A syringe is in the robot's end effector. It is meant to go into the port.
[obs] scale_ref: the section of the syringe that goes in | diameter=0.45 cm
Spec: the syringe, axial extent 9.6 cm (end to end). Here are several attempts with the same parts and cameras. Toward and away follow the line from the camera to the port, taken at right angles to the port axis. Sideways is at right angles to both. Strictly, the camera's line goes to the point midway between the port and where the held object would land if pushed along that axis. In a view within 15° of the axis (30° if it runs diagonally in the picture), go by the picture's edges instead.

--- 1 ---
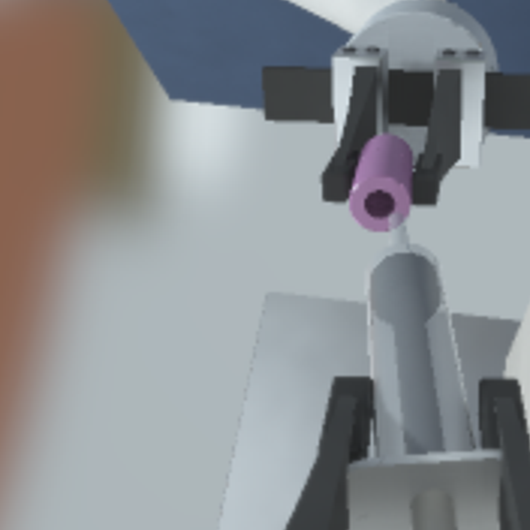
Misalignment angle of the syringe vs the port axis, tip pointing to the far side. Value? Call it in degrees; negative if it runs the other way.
-7
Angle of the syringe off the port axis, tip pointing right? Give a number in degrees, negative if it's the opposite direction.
-7
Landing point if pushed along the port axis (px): (398, 203)

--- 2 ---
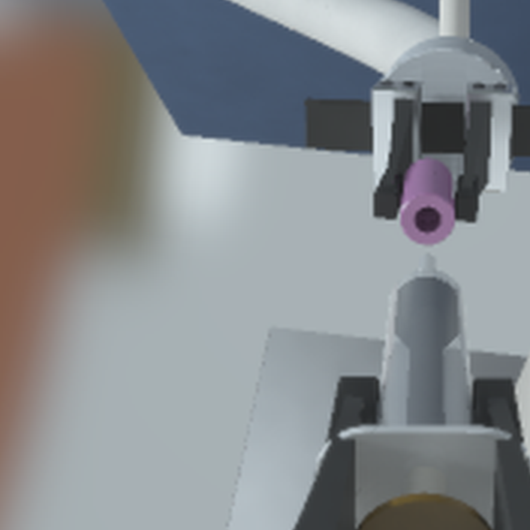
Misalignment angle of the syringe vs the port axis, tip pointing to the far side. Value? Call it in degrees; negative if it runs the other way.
0
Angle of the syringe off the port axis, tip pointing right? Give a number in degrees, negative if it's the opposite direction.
0
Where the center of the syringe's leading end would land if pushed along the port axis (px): (428, 216)

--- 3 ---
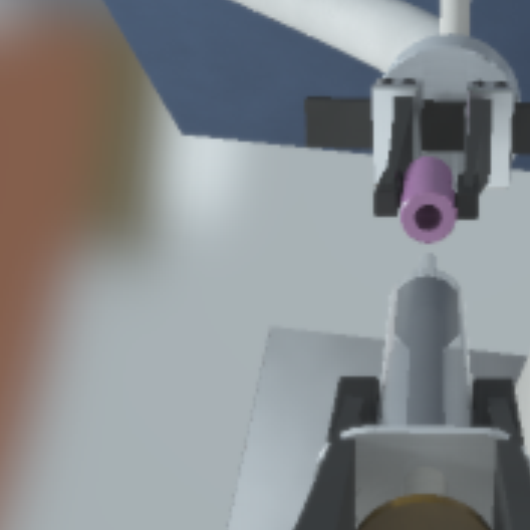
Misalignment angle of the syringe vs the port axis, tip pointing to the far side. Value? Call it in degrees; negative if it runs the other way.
0
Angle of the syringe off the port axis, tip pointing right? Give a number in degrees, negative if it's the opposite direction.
0
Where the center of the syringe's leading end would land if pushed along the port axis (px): (428, 218)

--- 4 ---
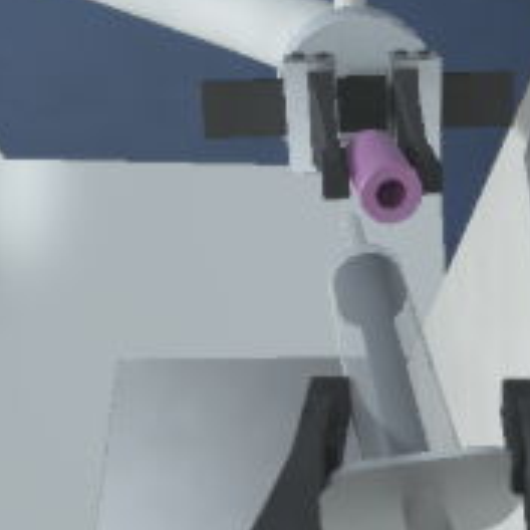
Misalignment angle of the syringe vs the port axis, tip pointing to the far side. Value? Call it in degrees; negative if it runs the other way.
-11
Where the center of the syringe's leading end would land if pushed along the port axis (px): (349, 214)

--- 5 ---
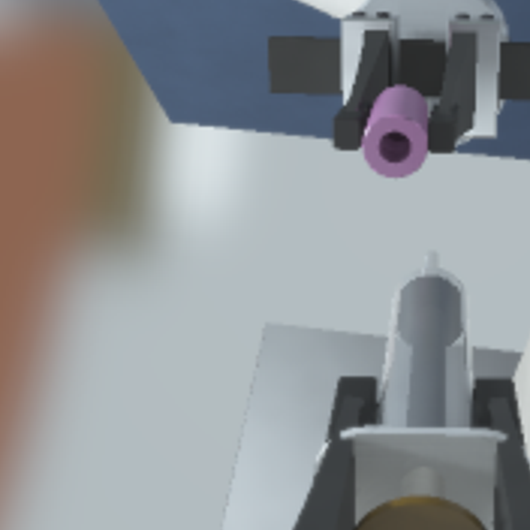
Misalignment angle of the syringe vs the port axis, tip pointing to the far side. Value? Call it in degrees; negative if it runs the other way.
0
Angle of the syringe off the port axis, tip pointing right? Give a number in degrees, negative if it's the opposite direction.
1
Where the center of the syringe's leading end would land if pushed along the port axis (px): (432, 256)

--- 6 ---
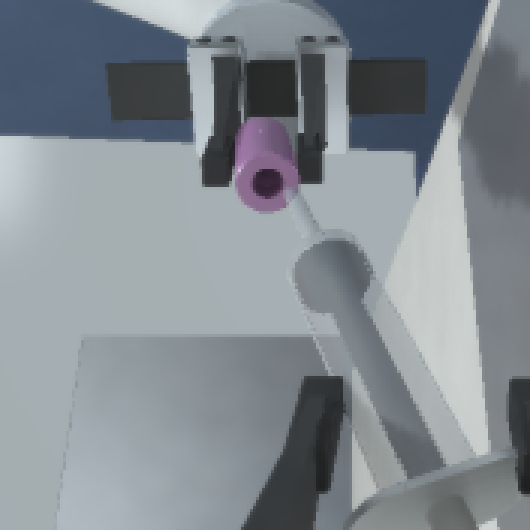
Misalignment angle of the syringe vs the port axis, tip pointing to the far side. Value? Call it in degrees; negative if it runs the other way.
-20
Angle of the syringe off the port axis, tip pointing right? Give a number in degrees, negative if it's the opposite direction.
-10
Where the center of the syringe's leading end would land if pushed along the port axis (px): (287, 171)

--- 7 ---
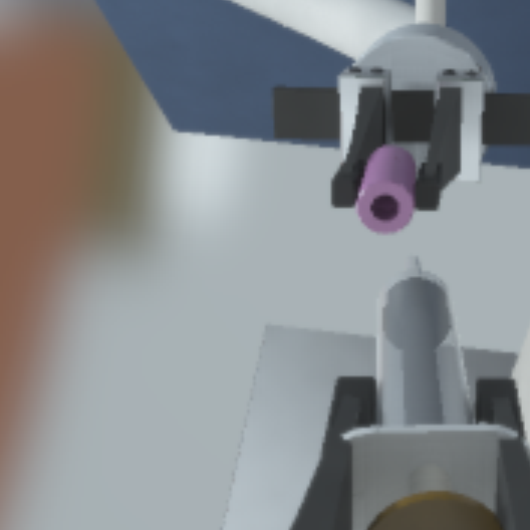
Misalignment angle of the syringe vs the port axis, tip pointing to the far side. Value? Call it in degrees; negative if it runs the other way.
1
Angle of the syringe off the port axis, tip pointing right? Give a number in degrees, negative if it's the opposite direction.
-3
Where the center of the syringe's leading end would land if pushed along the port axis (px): (414, 227)

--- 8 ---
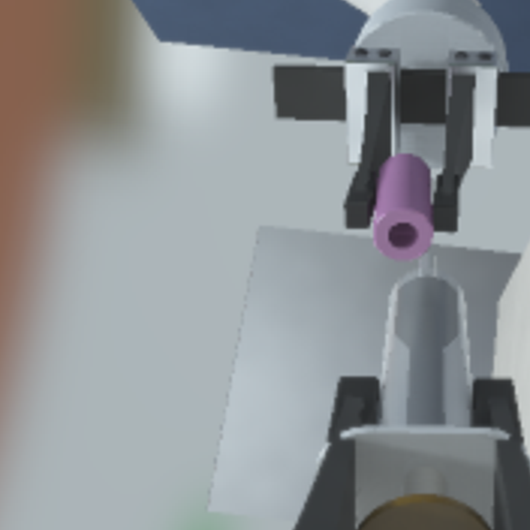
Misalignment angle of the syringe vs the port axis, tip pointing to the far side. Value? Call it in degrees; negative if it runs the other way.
8
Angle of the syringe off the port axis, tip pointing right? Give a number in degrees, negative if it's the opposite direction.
1
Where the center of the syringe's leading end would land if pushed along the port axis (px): (427, 236)
